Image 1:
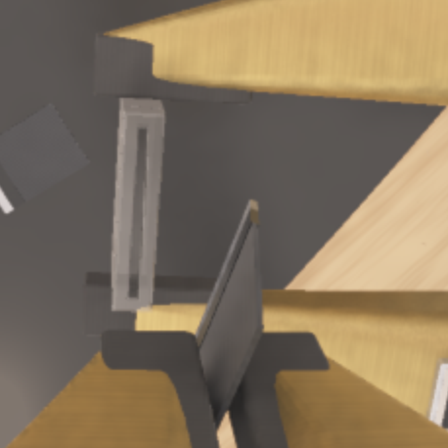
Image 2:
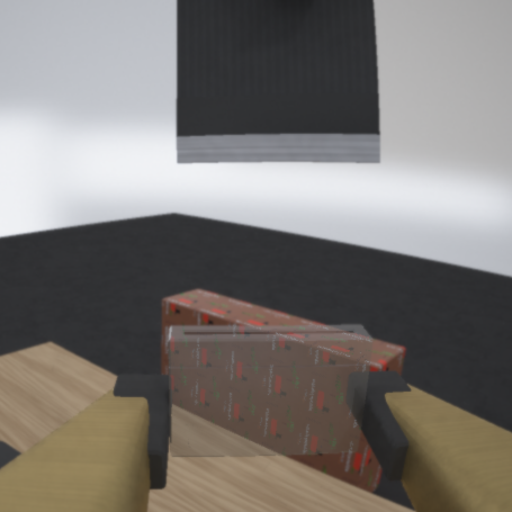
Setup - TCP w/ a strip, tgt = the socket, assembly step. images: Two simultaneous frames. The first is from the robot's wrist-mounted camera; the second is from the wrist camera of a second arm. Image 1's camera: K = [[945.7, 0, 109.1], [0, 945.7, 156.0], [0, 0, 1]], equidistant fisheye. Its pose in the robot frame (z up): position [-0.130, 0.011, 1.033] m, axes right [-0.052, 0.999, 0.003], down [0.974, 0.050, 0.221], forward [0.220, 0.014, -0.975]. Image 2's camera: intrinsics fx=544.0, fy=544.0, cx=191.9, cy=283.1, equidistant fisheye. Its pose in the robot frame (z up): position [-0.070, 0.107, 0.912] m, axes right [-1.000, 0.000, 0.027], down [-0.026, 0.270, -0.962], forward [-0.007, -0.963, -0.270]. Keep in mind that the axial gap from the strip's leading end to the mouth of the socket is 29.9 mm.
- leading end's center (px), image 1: (215, 295)
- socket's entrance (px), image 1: (138, 216)
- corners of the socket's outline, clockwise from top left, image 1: (138, 128), (149, 129), (137, 299), (128, 298)
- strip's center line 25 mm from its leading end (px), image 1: (209, 376)
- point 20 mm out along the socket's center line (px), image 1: (143, 257)
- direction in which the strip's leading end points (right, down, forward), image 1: [0.13, -0.24, 0.96]
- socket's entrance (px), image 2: (271, 331)
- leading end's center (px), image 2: (276, 161)
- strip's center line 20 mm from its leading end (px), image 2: (274, 30)
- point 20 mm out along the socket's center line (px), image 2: (275, 218)
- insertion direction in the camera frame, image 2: [0.00, 0.96, 0.28]
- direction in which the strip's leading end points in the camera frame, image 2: [0.00, 0.99, 0.14]
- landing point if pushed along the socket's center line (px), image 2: (269, 354)
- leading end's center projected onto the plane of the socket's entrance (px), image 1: (195, 227)
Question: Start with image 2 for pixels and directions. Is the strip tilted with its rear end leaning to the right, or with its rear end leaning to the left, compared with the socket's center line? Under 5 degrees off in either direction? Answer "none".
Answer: none
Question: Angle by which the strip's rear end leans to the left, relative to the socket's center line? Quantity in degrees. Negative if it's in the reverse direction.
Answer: 1
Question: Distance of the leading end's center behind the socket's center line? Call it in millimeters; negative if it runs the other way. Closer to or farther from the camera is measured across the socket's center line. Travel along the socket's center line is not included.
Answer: -10.0
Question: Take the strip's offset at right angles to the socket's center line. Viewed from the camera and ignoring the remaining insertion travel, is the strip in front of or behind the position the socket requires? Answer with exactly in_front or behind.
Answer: in_front
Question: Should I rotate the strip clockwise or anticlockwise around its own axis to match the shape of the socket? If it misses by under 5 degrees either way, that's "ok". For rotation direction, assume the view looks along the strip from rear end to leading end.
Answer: anticlockwise
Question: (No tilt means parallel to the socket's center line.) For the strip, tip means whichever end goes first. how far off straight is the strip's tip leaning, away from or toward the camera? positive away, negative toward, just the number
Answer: -8°
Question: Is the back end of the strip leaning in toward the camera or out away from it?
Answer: away
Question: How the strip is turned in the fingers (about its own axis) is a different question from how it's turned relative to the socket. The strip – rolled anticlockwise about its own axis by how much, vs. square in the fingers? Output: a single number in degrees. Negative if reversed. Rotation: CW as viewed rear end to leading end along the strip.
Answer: -17
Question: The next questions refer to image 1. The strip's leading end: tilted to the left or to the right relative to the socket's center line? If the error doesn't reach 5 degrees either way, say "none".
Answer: right
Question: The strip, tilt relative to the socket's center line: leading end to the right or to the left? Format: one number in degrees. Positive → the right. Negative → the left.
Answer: 8
